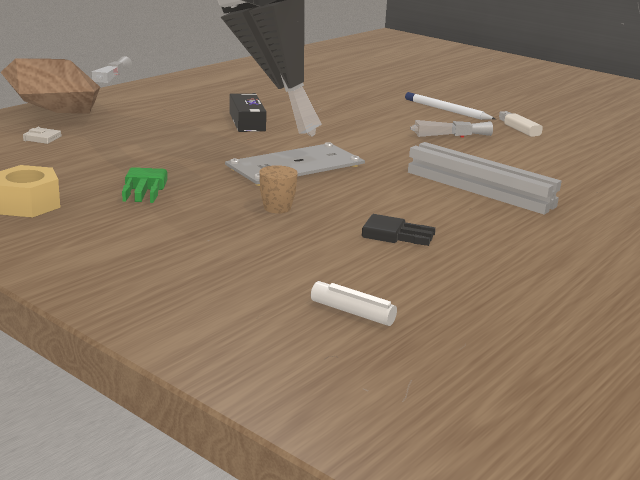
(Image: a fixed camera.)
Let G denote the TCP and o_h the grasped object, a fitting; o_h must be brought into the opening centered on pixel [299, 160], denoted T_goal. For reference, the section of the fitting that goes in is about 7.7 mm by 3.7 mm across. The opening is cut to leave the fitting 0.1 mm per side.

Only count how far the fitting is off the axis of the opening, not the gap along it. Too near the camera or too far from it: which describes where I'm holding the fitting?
Too far from it.

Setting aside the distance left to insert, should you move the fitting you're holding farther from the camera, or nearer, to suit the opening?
Nearer

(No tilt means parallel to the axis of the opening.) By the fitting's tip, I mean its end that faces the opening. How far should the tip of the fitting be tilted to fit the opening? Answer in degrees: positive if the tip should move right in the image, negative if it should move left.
-23°

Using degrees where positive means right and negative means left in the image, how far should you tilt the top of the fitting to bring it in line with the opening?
23°

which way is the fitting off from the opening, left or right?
right

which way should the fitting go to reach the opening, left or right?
left
